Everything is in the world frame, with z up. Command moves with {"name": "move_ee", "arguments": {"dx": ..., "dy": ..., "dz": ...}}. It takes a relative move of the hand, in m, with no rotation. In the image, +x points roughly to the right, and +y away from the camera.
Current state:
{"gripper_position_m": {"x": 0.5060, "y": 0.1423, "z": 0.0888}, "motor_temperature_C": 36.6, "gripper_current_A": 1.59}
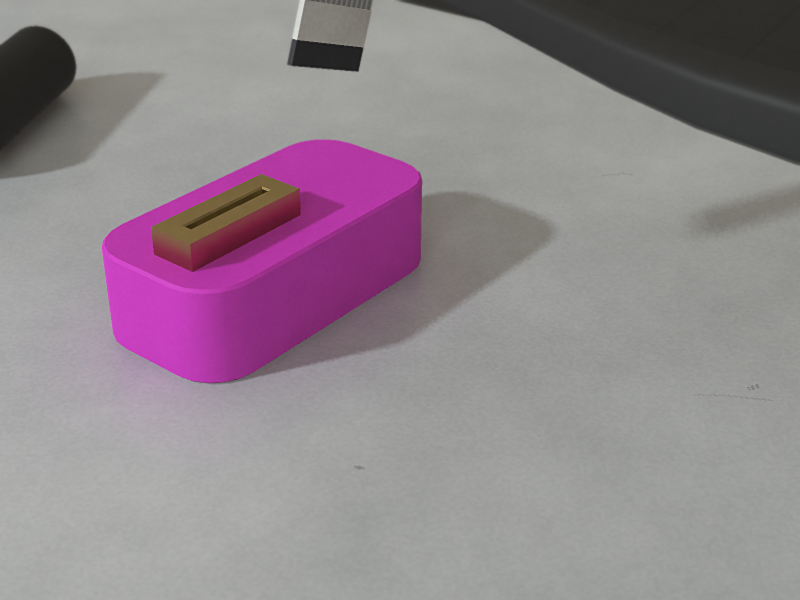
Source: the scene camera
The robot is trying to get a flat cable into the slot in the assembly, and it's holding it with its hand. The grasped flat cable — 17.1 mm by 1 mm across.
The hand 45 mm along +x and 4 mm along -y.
{"name": "move_ee", "arguments": {"dx": 0.0450, "dy": -0.0040, "dz": 0.0000}}
